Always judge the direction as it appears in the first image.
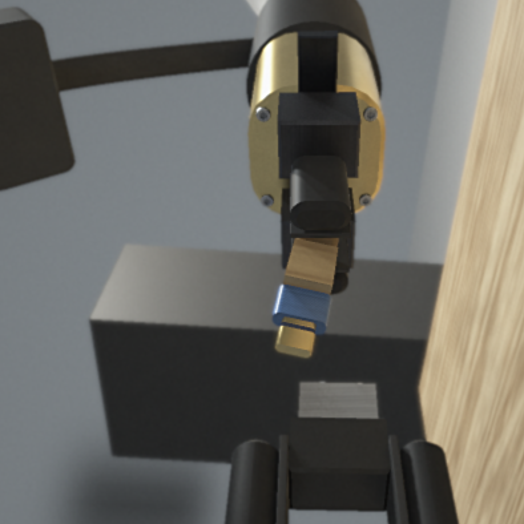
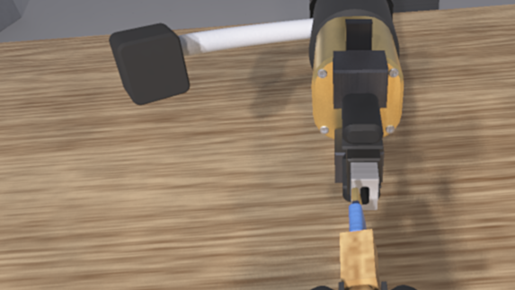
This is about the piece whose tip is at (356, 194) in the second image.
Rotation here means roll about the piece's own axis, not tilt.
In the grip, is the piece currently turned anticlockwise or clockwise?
clockwise
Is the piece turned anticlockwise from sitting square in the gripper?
no
